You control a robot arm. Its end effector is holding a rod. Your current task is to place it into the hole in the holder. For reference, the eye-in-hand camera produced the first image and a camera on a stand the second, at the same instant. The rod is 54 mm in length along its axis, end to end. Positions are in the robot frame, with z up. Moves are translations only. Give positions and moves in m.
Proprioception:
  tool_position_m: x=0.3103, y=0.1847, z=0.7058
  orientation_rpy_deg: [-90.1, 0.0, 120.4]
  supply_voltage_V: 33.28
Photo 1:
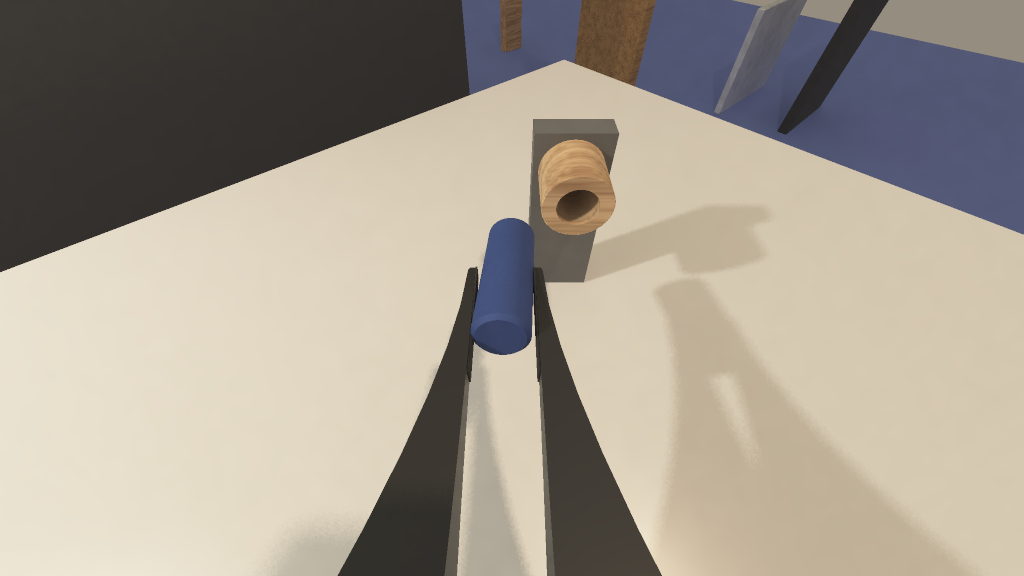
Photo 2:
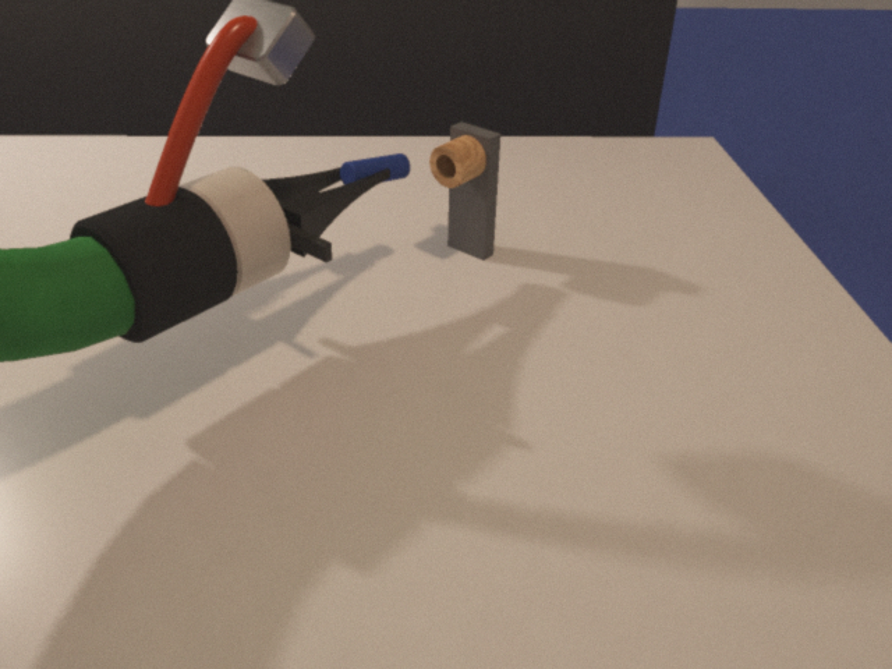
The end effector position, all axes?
x=0.3103, y=0.1847, z=0.7058
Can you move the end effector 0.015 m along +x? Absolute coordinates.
x=0.3253, y=0.1847, z=0.7058
